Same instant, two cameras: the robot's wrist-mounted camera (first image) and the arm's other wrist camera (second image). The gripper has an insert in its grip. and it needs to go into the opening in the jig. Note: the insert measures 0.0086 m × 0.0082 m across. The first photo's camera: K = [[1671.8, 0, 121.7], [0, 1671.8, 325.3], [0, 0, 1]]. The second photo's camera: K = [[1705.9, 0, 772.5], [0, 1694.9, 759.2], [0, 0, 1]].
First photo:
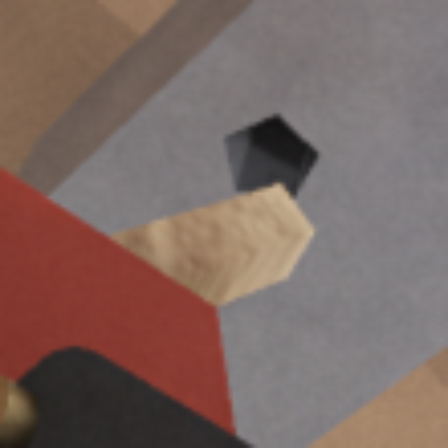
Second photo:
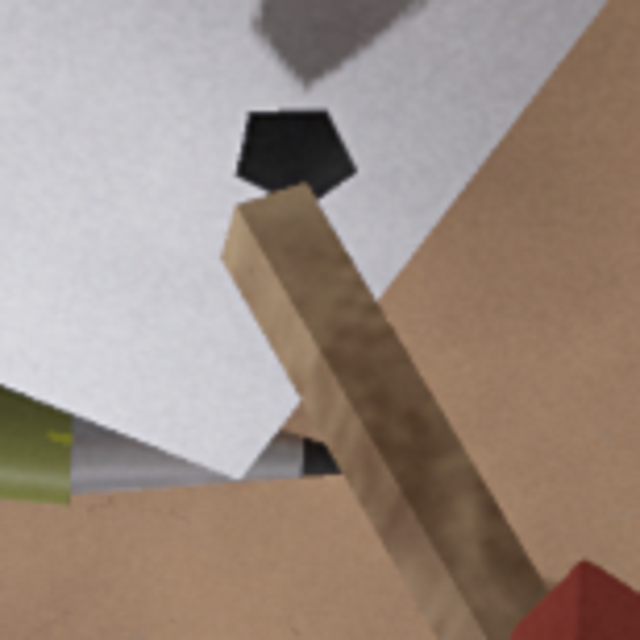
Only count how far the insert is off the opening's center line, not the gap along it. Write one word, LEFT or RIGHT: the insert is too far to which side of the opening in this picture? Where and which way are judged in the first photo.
RIGHT

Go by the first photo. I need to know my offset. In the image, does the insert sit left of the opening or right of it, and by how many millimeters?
Right of it, 1.8 mm

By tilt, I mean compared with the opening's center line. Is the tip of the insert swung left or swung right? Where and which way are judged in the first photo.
It's swung right.

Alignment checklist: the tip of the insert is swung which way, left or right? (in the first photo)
right

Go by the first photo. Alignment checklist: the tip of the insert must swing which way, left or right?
left

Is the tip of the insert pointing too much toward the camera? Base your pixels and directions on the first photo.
No

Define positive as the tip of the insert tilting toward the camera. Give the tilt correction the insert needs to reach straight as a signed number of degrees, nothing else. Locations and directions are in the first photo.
14

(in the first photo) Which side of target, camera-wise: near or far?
Far.
